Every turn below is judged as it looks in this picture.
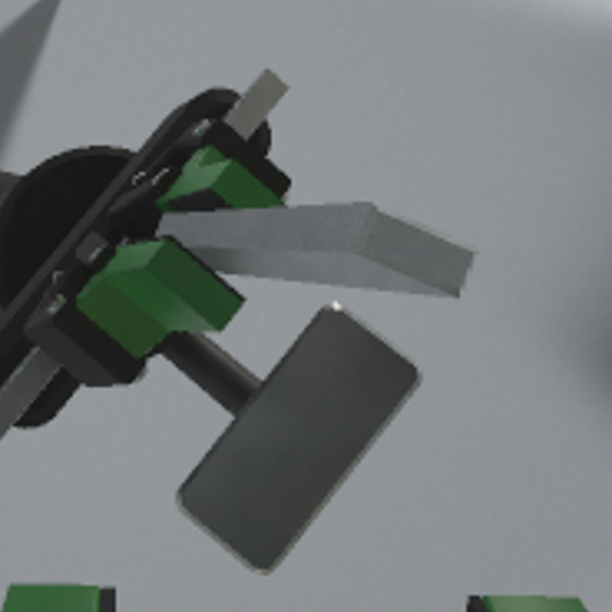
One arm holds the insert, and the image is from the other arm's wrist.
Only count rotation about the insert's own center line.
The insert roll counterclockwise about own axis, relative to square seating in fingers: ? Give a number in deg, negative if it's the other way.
18
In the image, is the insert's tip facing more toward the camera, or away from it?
toward
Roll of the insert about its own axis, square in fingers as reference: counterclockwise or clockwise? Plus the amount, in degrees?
counterclockwise, 18°
